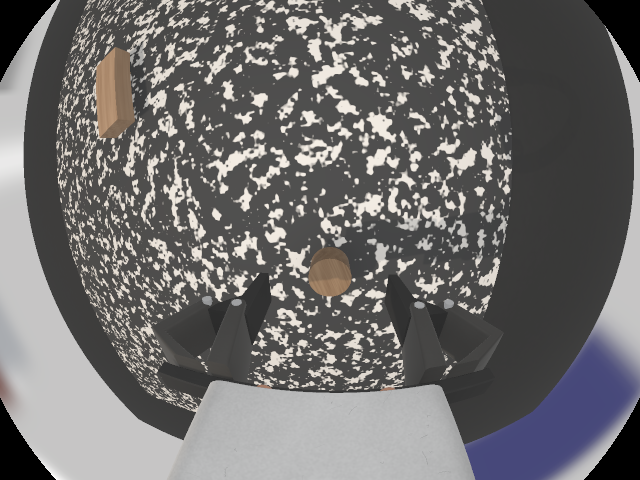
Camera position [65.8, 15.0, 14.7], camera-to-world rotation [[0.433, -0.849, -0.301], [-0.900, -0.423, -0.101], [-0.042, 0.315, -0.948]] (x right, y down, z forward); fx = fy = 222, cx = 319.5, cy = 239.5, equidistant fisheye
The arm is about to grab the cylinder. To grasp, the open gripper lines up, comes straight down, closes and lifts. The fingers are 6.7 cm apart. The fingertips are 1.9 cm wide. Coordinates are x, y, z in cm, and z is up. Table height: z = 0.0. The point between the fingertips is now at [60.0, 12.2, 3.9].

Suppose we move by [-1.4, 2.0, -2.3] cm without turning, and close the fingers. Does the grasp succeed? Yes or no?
No

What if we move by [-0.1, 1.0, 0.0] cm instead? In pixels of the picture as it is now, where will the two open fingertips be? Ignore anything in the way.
[253, 281] and [370, 284]

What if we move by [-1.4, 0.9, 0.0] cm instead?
[248, 298] and [360, 302]

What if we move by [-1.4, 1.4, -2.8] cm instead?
[254, 273] and [349, 276]
